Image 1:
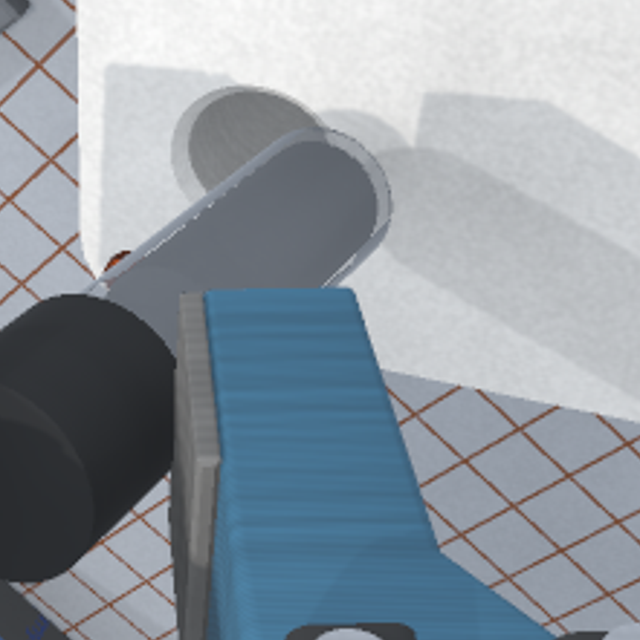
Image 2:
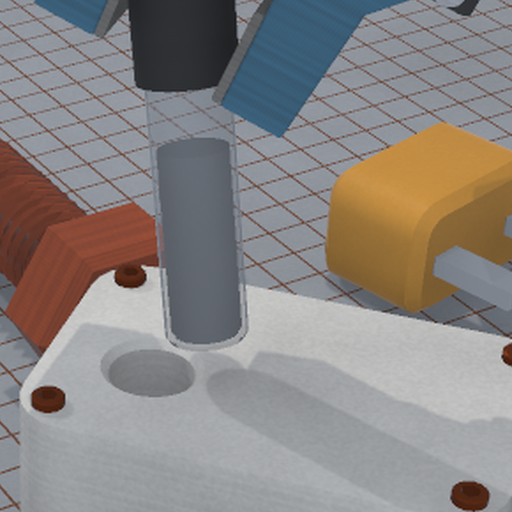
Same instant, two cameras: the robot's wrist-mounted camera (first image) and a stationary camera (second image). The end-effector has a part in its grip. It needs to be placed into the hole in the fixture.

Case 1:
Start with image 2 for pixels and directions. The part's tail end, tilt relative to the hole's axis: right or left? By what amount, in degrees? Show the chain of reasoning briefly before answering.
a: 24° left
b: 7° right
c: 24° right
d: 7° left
Leading end at (207, 337)
50 mm back along its center line: (182, 19)
If it were straight, that would be at (225, 42)
The difference has a component of 43.5 px left
At about 7.02 px/mm, that's 43.5 / 7.02 = 6.2 mm
Its tail end leans asin(6.2 / 50) = 7° that way, so its leading end points right
=> d

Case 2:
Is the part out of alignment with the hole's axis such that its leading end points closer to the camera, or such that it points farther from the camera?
Closer

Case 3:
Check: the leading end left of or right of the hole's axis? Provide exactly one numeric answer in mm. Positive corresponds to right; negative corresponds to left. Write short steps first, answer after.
Leading end at (207, 337), hole at (152, 366)
Gap along the axis ≈ 6.1 mm
Pushed straight in, it lands at (205, 369)
Its miss has a component of 53.1 px right
Scale that way ≈ 6.35 px/mm
Offset = 53.1 / 6.35 = 8.4 mm
=> 8.4
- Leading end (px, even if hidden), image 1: (326, 194)
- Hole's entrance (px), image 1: (255, 165)
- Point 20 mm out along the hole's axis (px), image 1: (191, 290)
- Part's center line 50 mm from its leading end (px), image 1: (32, 448)
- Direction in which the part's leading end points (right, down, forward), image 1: [0.51, -0.48, 0.71]
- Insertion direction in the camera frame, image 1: [0.35, -0.66, 0.66]
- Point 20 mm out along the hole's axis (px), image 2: (156, 259)
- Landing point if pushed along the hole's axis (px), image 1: (343, 158)

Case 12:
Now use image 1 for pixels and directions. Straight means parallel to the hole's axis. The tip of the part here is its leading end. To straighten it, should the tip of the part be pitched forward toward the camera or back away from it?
The tip should be pitched forward toward the camera.

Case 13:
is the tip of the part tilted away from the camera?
yes
